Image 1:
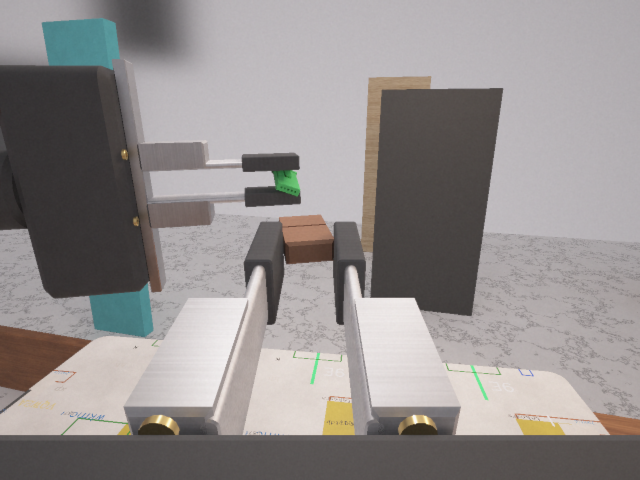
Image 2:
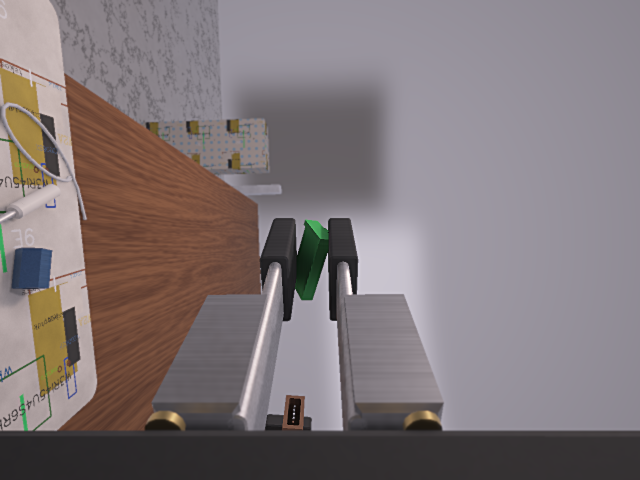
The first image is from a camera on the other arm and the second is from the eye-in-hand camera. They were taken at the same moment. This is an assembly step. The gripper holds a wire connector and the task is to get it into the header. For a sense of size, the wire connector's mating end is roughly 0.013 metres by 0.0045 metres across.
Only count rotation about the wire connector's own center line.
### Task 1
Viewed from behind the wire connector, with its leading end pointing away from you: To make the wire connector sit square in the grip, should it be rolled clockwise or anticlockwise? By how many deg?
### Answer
clockwise, 23°

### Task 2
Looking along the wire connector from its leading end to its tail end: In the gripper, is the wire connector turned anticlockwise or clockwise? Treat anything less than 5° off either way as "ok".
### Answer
clockwise
